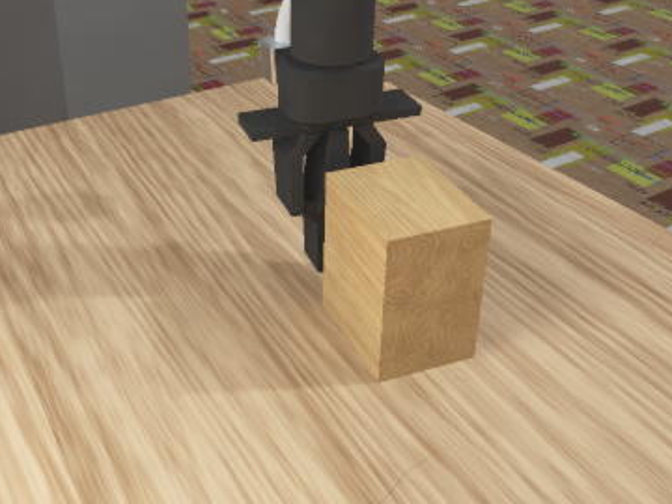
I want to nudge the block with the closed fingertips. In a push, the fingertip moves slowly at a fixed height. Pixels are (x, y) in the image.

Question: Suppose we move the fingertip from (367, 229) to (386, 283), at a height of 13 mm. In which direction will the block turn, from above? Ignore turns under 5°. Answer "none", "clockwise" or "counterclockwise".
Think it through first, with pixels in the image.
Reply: In the image, it goes mostly down.
The center of mass is at (399, 264). Projected to the push's height, it's at (396, 309).
The push's line passes through the center of mass.
Pushing down, through the center of mass, slides it with almost no turn.
Answer: none
